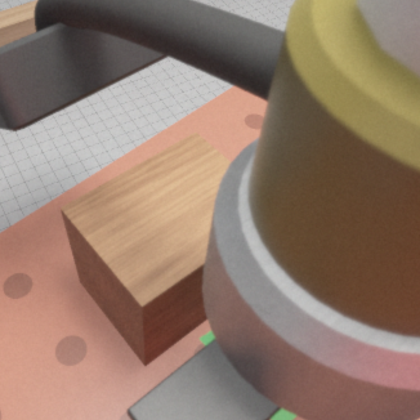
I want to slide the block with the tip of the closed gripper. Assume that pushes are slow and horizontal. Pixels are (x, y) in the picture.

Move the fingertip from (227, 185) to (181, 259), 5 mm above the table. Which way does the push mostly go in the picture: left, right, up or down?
down

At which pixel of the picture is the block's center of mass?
(170, 249)

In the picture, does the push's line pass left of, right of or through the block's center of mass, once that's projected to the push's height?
Through it

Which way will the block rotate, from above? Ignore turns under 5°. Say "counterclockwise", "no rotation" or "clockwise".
no rotation
